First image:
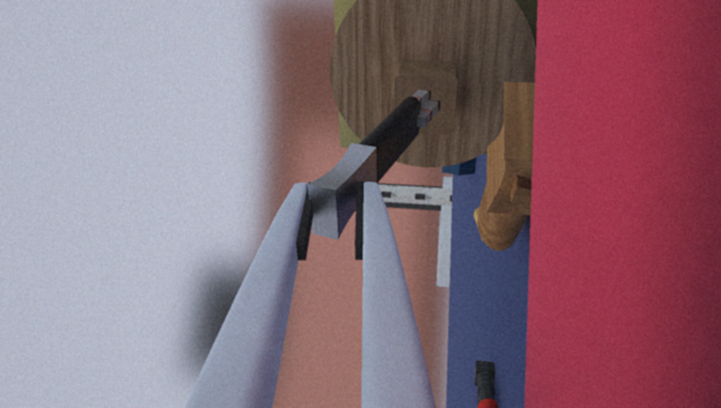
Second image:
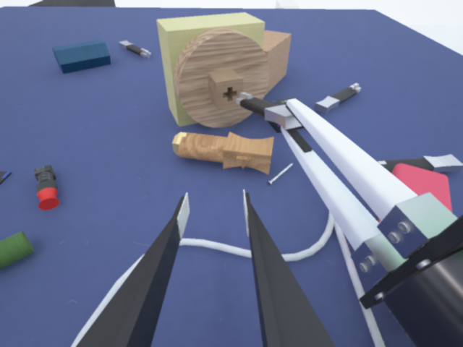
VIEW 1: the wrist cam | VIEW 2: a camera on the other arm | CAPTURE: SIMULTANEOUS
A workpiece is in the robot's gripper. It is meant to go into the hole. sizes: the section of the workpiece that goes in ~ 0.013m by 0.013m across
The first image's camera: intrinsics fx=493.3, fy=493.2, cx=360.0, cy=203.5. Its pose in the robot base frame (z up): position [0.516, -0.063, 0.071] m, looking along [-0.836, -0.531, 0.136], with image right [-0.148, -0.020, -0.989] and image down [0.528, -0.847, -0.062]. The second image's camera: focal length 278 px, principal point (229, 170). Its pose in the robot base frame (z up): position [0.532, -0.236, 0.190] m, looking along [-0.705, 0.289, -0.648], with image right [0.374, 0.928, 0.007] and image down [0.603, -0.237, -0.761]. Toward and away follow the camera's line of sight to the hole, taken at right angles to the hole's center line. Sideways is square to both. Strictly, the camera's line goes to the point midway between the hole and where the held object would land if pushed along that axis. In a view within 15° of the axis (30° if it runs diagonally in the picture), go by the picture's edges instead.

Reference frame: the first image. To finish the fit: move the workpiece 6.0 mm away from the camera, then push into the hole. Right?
No. Swing the workpiece's tail end 15.9° right, pivoting on its tip. Then make that move, and push it straight in.
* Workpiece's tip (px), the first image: (424, 103)
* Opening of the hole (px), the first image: (424, 105)
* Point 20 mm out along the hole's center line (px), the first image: (422, 123)
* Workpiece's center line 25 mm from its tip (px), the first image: (403, 125)
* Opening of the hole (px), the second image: (230, 94)
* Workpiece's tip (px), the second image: (241, 99)
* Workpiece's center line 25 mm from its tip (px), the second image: (253, 103)
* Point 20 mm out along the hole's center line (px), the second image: (238, 103)
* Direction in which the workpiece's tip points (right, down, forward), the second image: [-0.36, -0.37, 0.86]
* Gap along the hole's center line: 13.1 mm
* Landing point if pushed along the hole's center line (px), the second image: (235, 93)
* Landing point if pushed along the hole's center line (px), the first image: (425, 92)
